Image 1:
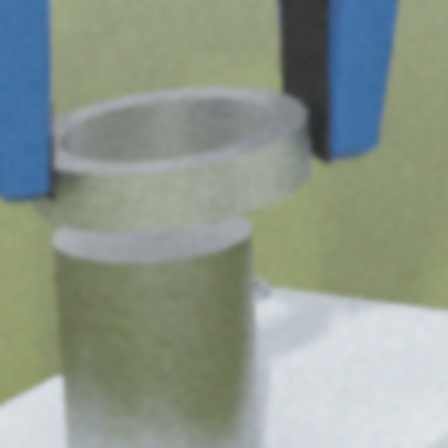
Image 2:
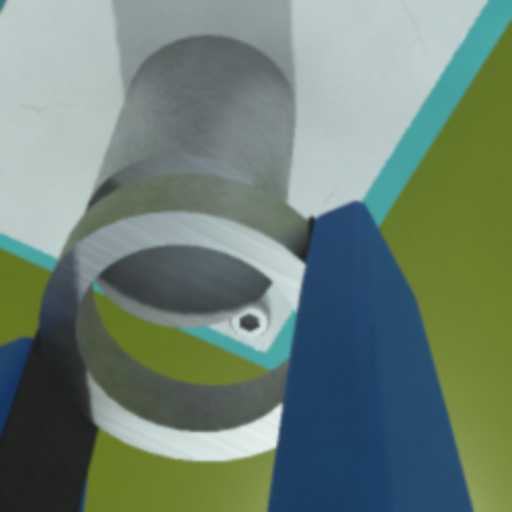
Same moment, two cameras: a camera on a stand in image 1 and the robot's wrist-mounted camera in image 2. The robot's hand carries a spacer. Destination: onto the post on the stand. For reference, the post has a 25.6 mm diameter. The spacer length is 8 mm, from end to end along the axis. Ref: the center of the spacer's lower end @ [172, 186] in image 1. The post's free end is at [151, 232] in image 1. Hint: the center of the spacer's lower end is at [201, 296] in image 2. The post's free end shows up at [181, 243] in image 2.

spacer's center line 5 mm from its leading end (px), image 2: [194, 325]
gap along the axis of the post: 6.8 mm
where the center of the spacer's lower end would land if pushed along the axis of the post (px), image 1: [175, 238]
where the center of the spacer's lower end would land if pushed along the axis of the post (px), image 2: [208, 261]
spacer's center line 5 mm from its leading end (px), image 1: [167, 148]
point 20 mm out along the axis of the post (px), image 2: [157, 352]

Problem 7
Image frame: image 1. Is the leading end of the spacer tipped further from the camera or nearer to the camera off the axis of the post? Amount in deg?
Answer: further, 1.5°

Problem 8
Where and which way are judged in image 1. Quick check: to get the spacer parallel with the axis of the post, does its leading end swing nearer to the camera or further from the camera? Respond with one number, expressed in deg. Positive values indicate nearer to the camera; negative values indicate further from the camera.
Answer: 1.5
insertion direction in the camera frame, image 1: [0.07, 0.93, 0.36]

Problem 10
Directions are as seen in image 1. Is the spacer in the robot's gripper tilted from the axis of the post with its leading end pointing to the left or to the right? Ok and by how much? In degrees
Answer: right, 3.8°

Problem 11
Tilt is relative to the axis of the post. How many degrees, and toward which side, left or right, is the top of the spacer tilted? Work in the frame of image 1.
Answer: 3.8 degrees, left

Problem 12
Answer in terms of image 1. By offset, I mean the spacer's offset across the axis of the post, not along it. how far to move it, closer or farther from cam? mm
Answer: farther, 3.1 mm
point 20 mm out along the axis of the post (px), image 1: [142, 80]
